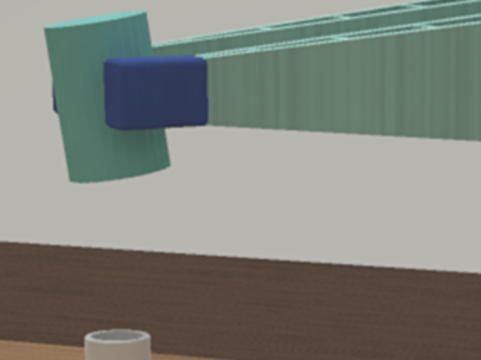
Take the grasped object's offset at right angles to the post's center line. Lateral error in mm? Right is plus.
1.1 mm
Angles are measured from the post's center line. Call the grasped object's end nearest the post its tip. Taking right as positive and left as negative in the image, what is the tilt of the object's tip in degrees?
8°
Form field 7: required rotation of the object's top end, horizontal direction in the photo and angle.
Right, 8°
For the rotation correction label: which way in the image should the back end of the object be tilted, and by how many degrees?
Right, 8°
